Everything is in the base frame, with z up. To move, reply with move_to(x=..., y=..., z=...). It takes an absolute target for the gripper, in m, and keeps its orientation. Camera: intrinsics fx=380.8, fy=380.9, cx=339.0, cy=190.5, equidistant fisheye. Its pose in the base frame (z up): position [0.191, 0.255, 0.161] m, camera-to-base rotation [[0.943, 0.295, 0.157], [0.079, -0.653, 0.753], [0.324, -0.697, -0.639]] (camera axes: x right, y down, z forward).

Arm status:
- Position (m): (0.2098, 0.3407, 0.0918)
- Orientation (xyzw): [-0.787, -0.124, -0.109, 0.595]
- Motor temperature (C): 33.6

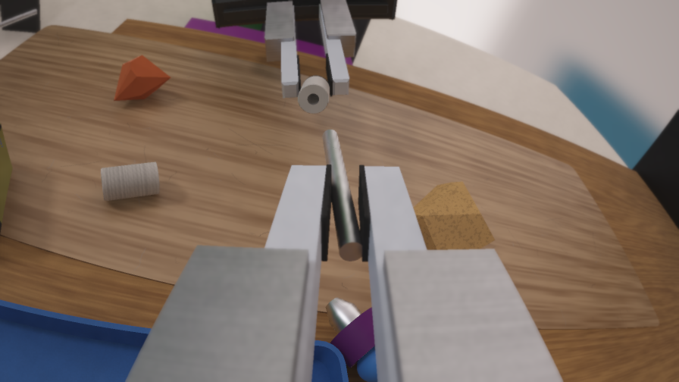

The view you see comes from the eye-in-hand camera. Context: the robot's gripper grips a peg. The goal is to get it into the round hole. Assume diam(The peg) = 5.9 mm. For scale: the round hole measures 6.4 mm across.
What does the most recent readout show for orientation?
[-0.787, -0.124, -0.109, 0.595]
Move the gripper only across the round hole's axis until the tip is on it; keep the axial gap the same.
move_to(x=0.2003, y=0.3397, z=0.0882)
